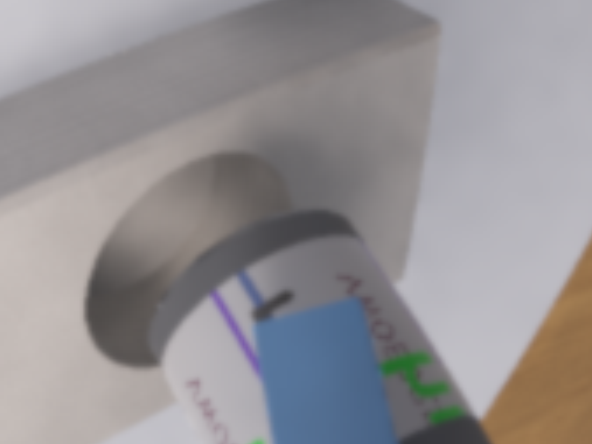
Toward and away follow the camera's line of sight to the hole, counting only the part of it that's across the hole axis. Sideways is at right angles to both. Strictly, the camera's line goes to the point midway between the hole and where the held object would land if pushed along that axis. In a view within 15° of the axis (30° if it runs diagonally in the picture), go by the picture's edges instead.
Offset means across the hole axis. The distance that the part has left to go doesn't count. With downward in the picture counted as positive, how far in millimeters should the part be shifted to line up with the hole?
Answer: +4.2 mm

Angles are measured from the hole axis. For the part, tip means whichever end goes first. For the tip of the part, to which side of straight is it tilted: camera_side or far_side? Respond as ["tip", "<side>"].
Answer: ["tip", "camera_side"]

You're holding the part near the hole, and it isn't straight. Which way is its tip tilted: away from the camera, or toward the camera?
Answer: toward

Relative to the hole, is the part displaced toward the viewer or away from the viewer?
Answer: Toward the viewer

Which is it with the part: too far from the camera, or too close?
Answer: Too close to the camera, 5.2 mm.

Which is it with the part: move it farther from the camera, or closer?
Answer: Move it farther from the camera, 5.2 mm.

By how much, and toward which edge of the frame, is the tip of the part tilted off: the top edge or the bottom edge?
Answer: 14.0° toward the top edge
